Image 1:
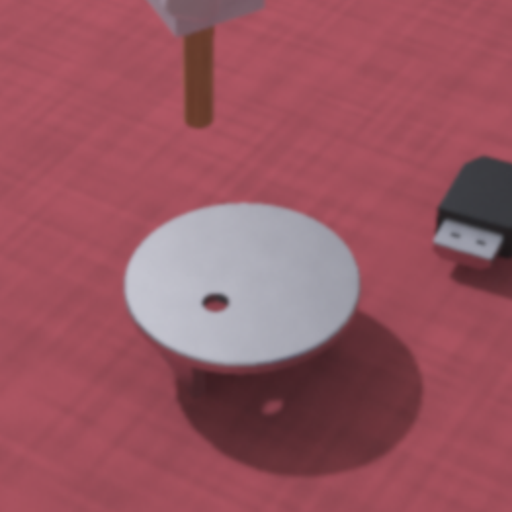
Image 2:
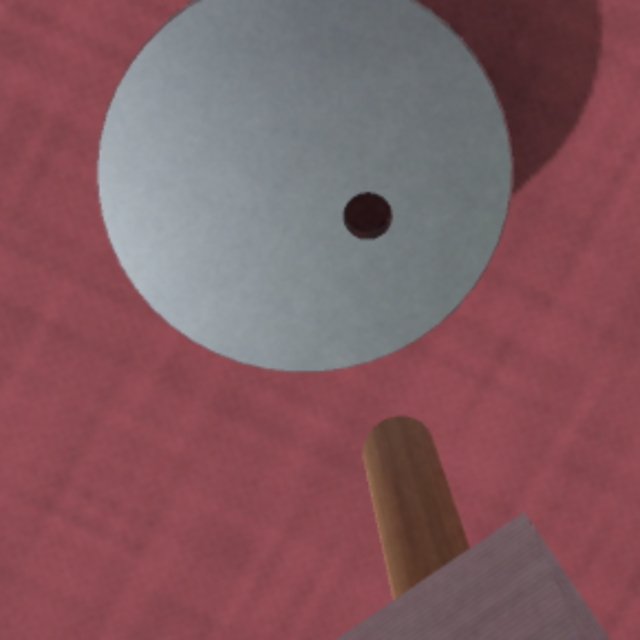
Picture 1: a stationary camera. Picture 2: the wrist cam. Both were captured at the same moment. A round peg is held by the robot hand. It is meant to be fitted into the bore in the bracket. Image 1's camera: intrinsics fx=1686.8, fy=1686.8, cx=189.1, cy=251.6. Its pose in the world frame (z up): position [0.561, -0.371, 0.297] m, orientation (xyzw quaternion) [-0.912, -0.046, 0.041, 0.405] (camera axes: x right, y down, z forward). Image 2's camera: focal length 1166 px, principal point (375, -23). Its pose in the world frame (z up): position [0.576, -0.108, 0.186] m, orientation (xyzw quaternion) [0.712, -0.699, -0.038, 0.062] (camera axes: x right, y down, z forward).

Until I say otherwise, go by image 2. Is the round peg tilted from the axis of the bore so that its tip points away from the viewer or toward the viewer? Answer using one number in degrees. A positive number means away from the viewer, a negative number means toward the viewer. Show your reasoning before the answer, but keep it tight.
If it were straight, the round peg would be seen about 30° from end-on
It's seen about 29° from end-on
Its back end leans 30 - 29 = 1° toward the viewer, so its tip points away from the viewer
=> 1
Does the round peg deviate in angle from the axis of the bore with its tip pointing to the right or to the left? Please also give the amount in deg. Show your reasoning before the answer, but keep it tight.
Tip at (398, 450)
20 mm back along its center line: (441, 606)
If it were straight, that would be at (415, 619)
The difference has a component of 27.4 px to the right
At about 15.57 px/mm, that's 27.4 / 15.57 = 1.8 mm
Its back end leans asin(1.8 / 20) = 5° that way, so its tip points to the left
=> 5° left
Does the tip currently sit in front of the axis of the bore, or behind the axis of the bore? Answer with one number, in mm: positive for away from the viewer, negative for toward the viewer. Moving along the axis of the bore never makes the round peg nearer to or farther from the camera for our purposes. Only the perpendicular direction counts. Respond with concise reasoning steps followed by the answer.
Image 2: tip at (398, 450), bore at (367, 216)
Image 1: tip at (198, 118), bore at (215, 302)
Let g be the gap along the axis, d the offset away from image 2's camera, and s the offset to the right in image 2
s ≈ 1.0 mm
In image 2 it looks 18.8 mm out along the axis: 0.34 g + 0.94 d - 0.01 s = 18.8
In image 1 it looks 35.7 mm out along the axis: 0.72 g + 0.02 d - 0.69 s = 35.7
Solving: g = 50.5 mm, d = 1.7 mm
=> 1.7
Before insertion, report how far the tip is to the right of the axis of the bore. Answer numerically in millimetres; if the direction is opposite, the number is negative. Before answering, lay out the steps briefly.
Tip at (398, 450), bore at (367, 216)
Gap along the axis ≈ 50.3 mm
Pushed straight in, it lands at (377, 230)
Its miss has a component of 8.4 px to the right
Scale that way ≈ 8.08 px/mm
Offset = 8.4 / 8.08 = 1.0 mm
=> 1.0
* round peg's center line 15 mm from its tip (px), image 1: (198, 59)
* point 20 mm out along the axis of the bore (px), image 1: (213, 232)
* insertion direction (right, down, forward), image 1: [0.04, 0.74, 0.67]
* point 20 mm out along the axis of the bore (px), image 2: (372, 280)
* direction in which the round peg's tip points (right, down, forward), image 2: [-0.12, -0.10, 0.99]
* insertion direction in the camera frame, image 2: [-0.03, -0.14, 0.99]
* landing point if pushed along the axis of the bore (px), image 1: (206, 306)
